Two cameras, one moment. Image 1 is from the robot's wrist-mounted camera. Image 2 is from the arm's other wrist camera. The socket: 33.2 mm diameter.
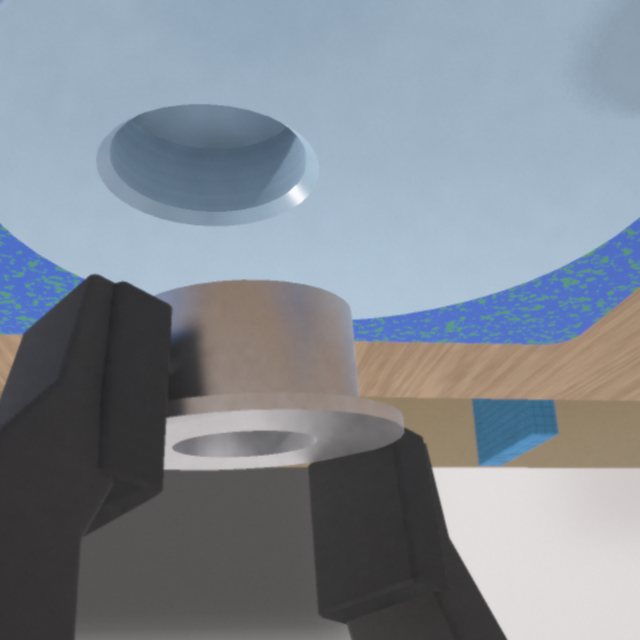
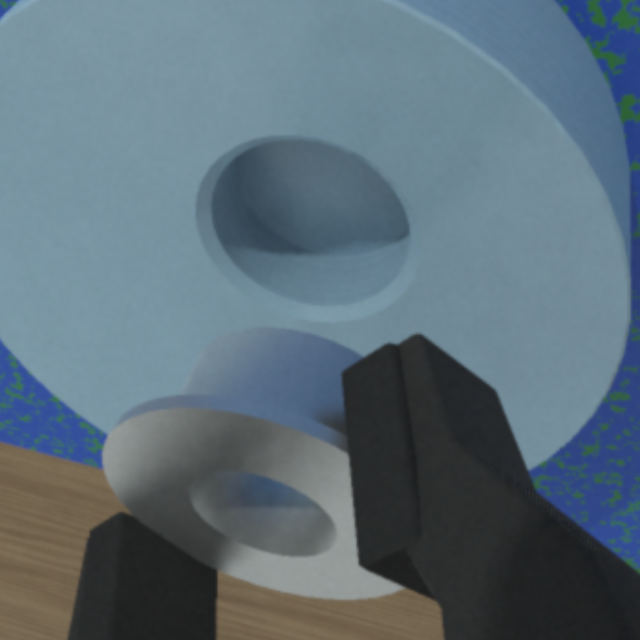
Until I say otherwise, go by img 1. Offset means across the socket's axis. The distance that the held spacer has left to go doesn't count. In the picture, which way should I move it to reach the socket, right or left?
left
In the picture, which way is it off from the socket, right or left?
right
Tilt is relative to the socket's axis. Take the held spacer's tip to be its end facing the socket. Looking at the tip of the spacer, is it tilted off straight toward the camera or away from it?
Toward
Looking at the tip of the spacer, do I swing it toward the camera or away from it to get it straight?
Away
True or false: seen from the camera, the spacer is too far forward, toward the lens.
True
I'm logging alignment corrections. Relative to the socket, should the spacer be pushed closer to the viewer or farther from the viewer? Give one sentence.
It should be pushed farther from the viewer.
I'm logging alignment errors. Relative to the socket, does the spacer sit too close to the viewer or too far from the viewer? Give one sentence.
It sits too close to the viewer.
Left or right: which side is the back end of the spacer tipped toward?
Right
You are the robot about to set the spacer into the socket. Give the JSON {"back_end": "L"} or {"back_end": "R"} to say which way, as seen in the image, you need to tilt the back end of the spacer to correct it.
{"back_end": "L"}
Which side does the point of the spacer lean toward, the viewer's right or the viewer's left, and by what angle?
The viewer's left, 3°
